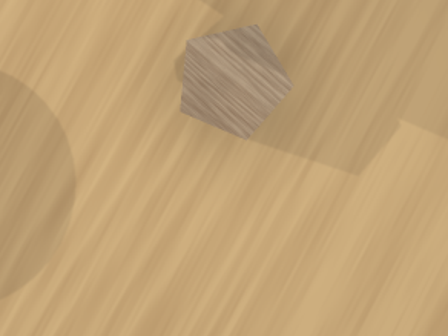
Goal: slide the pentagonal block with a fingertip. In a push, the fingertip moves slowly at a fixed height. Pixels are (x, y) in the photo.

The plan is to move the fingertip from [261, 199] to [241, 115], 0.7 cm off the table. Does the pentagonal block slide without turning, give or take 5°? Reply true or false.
true
